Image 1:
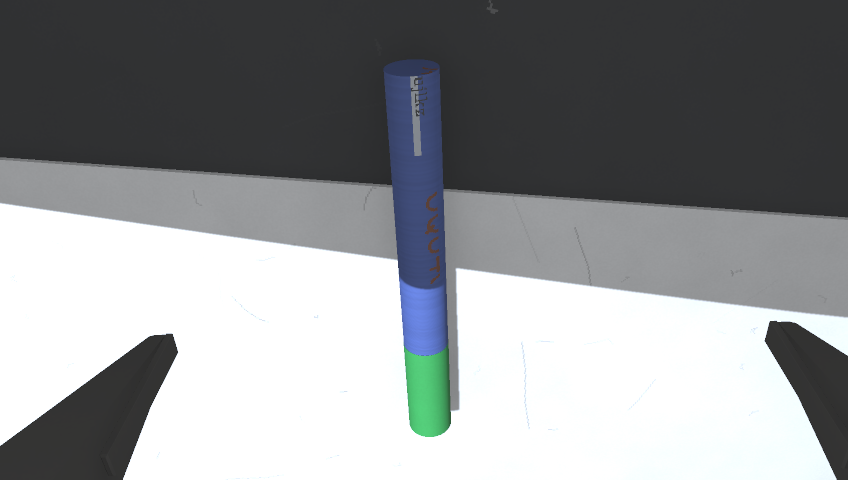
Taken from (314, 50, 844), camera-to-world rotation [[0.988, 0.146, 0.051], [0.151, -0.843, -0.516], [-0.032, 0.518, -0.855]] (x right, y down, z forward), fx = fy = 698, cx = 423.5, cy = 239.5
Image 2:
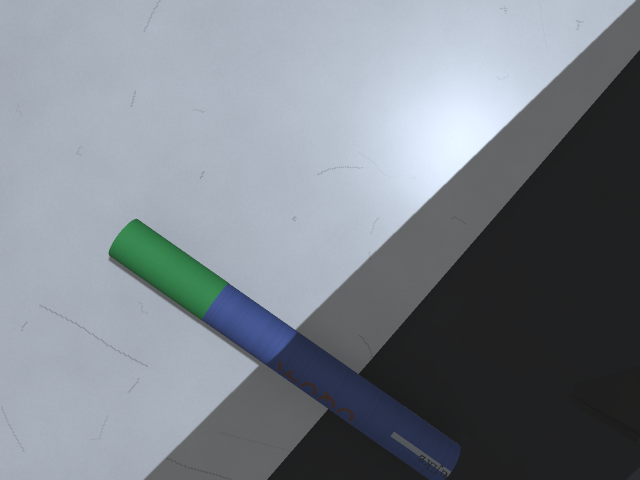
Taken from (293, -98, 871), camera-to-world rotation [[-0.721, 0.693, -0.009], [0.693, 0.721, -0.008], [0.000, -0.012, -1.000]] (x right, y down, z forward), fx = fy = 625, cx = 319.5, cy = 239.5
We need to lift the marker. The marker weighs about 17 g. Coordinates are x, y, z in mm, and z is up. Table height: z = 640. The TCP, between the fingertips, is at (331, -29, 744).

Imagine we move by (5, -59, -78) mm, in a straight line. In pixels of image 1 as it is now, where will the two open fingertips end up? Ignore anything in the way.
(277, 328) and (611, 321)

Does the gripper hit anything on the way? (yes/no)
no
